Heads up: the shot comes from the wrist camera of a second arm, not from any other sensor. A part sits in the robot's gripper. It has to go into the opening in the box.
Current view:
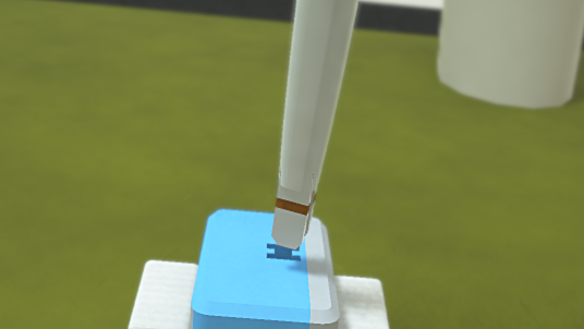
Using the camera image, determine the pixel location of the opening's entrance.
x=283, y=251
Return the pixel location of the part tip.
x=289, y=242
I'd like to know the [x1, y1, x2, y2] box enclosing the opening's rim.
[266, 243, 300, 260]
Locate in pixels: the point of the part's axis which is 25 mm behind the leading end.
x=317, y=67
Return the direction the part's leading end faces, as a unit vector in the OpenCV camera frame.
[-0.14, 0.77, 0.63]
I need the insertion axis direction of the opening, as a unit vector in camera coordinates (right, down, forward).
[-0.11, 0.85, 0.51]
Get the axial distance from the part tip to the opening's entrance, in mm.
3.7 mm
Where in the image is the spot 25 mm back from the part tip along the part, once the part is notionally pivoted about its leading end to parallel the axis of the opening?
x=309, y=57
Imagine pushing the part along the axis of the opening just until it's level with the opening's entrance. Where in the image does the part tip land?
x=286, y=265
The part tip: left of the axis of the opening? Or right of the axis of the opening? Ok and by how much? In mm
right, 0.6 mm
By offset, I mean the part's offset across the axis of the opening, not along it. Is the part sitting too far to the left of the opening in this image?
No
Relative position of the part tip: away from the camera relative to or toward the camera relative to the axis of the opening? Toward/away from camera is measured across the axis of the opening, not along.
toward
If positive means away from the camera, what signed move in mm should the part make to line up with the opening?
+4.4 mm
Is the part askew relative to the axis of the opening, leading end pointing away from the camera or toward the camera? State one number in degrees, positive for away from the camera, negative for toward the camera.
+8.0
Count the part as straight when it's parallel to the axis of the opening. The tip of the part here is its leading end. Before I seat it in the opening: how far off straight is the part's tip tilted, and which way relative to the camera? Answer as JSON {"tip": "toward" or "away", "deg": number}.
{"tip": "away", "deg": 8.0}
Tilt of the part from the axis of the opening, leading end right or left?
left
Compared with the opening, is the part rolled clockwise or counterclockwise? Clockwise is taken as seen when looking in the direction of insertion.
clockwise
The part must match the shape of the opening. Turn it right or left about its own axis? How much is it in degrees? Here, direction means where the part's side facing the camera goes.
right, 16.5°
